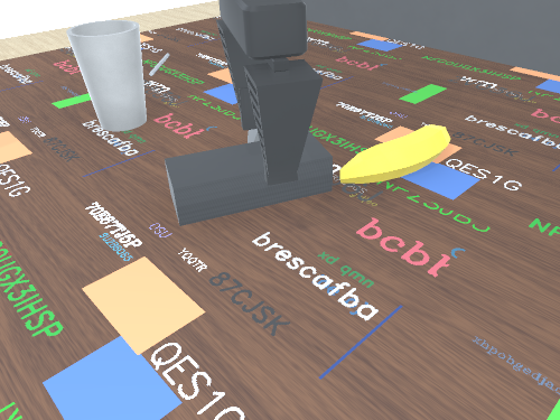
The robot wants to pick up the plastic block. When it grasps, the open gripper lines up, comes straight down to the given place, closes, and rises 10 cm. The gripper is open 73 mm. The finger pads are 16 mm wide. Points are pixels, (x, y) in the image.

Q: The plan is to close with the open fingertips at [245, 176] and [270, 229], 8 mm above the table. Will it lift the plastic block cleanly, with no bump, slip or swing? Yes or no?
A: No
